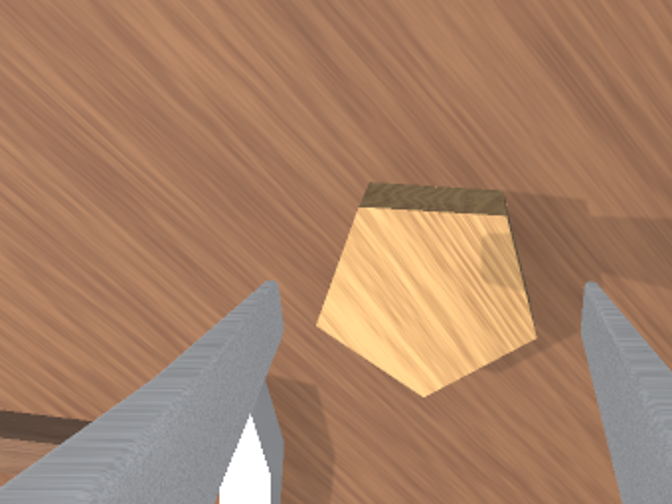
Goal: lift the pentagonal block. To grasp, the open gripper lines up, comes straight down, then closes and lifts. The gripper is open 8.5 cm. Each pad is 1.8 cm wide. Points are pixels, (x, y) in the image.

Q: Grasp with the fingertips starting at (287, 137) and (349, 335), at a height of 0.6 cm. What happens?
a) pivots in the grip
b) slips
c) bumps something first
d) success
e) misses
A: c
